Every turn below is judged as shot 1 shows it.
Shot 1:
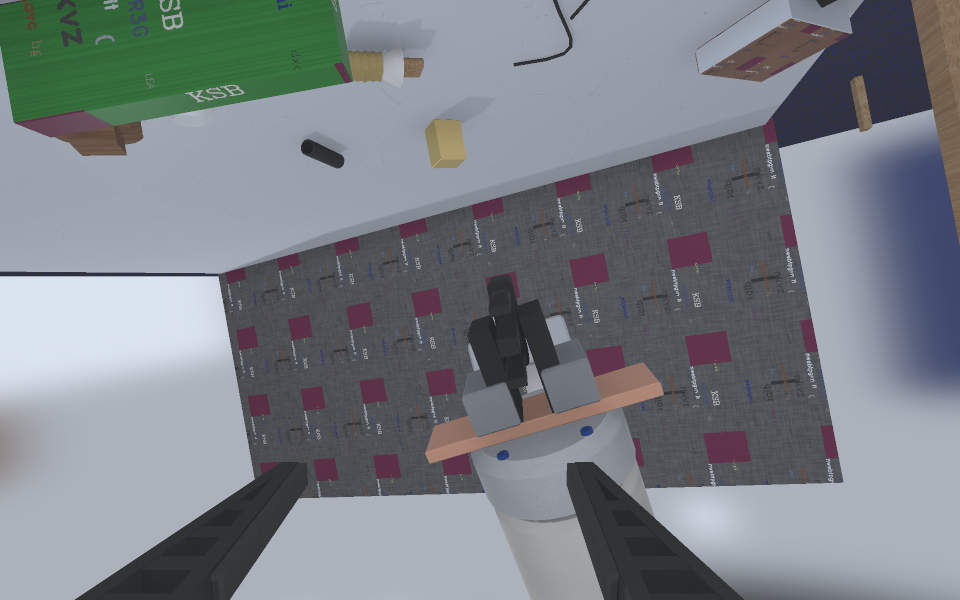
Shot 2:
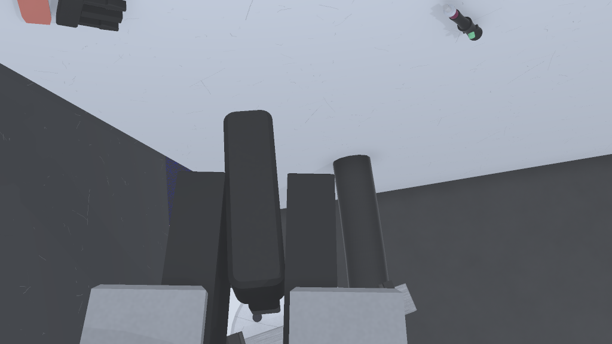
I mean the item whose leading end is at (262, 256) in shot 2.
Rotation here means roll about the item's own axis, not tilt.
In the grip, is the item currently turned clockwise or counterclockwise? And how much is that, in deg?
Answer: clockwise, 6°

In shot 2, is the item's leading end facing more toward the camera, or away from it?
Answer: away
